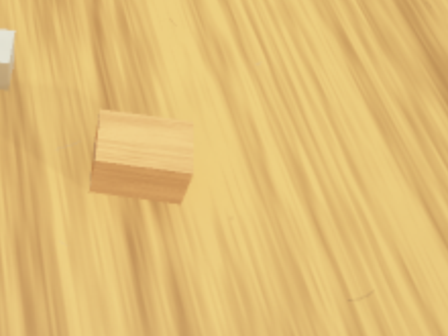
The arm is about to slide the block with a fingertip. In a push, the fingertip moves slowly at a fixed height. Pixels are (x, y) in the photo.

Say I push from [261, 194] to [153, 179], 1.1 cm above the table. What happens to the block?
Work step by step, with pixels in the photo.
In the photo, it goes mostly left.
The center of mass is at [140, 157].
The push's line passes below the center of mass.
Pushing left, below the center of mass, turns it clockwise.
Answer: It slides, and turns clockwise by about 35° (seen from above).
